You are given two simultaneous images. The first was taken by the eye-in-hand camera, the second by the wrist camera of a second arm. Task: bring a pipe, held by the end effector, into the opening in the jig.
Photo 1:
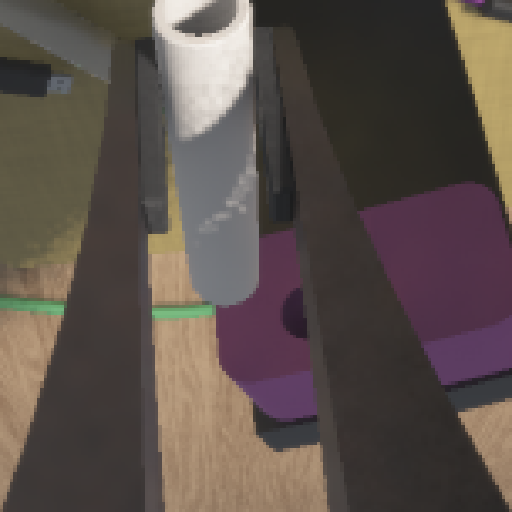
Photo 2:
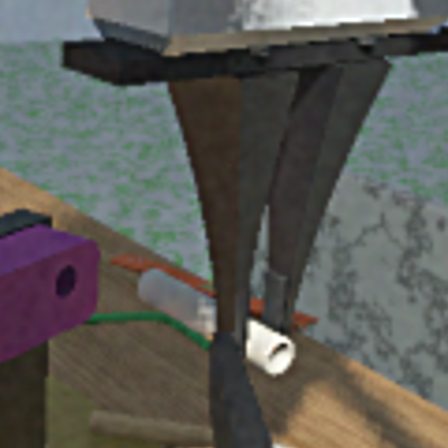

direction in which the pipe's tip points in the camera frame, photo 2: [-0.58, -0.23, 0.78]
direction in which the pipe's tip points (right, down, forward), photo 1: [0.07, 0.67, 0.74]
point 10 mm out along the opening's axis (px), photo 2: (92, 290)

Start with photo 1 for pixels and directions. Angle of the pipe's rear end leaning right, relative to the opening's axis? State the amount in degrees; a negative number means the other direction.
18

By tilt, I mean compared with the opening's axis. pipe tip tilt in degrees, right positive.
-18
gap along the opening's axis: 26.9 mm

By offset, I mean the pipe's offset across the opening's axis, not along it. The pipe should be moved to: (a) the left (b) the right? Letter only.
b

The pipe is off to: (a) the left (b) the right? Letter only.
a
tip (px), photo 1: (224, 274)
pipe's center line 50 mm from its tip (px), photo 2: (270, 352)
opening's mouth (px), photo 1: (310, 310)
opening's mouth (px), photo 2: (66, 282)
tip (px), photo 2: (150, 285)
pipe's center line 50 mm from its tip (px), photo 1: (202, 31)

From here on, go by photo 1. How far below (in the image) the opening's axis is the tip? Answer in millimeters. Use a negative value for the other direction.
5.1
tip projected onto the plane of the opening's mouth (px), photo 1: (282, 344)
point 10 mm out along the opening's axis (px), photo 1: (292, 285)

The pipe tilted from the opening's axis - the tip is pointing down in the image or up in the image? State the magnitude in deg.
down, 2°

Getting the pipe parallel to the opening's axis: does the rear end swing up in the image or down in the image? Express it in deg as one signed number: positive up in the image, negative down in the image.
-2
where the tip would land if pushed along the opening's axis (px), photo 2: (77, 262)
